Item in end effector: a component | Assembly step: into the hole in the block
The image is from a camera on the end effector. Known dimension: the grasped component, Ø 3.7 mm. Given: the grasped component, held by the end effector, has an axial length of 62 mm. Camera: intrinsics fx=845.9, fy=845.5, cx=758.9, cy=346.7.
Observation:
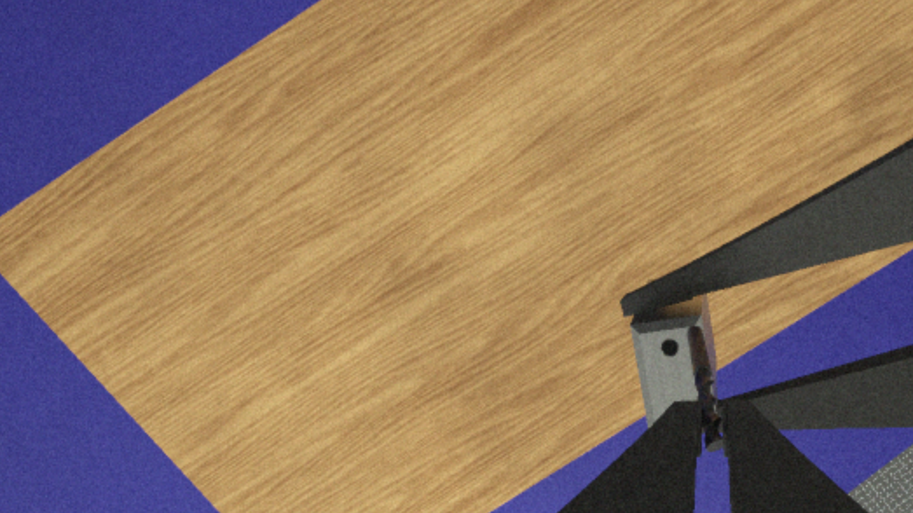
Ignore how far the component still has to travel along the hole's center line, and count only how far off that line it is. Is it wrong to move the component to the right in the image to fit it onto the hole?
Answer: Yes
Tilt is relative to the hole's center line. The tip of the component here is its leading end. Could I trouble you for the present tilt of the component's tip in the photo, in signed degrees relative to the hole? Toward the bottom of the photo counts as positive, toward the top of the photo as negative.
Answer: -3°
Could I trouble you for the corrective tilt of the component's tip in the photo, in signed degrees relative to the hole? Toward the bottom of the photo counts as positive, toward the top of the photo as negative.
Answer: +3°
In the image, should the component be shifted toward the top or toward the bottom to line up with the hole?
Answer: Toward the bottom
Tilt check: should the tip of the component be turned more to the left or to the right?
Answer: right
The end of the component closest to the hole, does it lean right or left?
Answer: It leans left.
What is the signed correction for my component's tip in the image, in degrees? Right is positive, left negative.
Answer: 4°
